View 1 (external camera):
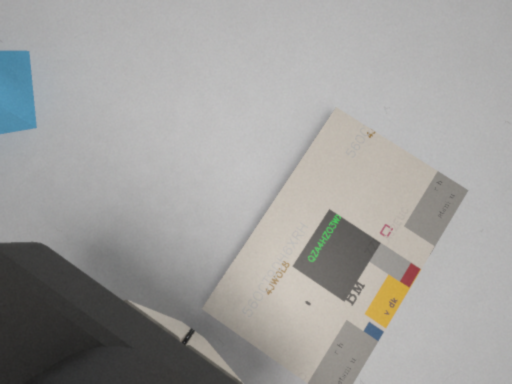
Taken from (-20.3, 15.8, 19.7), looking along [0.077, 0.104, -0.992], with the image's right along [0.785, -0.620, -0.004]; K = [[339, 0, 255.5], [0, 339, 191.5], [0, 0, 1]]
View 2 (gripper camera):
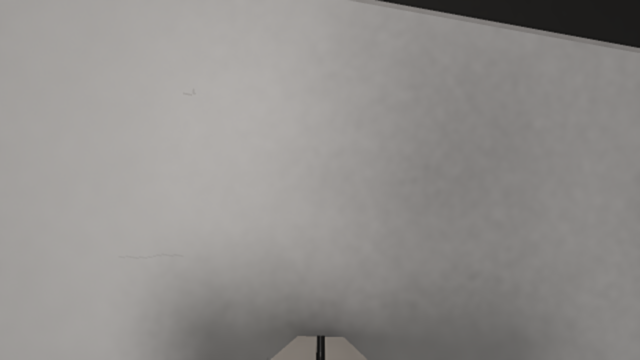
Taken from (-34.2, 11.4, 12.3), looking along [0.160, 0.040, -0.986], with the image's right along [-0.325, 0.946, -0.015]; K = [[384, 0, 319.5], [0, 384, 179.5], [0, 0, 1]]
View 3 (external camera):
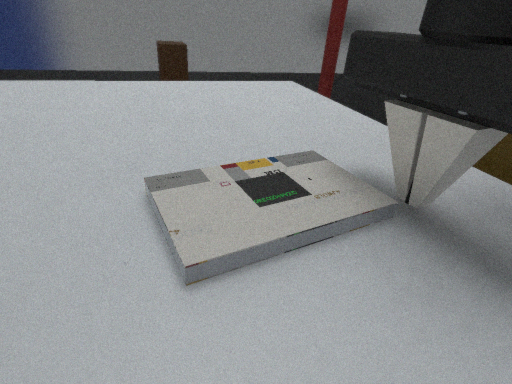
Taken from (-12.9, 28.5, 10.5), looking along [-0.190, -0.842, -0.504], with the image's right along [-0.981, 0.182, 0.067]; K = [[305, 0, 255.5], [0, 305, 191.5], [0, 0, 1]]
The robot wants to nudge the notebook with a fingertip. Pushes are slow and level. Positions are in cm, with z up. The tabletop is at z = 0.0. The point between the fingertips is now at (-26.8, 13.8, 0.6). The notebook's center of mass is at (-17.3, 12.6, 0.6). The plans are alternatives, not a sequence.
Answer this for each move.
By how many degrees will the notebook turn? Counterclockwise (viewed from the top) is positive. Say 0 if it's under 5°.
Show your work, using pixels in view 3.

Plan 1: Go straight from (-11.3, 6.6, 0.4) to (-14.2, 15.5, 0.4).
Center of mass: (268, 197)
Path: (174, 160) to (223, 230)
Looking along the push, its line passes 3.9 cm right of the center of mass.
Pushing on the right turns it counterclockwise.
Answer: 39

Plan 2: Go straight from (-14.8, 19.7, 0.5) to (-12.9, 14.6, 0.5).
Center of mass: (268, 197)
Path: (246, 289) to (197, 221)
Looking along the push, its line passes 4.9 cm left of the center of mass.
Pushing on the left turns it clockwise.
Answer: -26

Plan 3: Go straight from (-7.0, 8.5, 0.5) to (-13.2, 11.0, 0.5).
Center of mass: (268, 197)
Path: (108, 172) to (200, 188)
Looking along the push, its line passes 0.1 cm right of the center of mass.
The fingertip meets that side 50° from head-on, so it slides along it, and the force ends up right of the center of mass.
That turns it counterclockwise.
Answer: 13
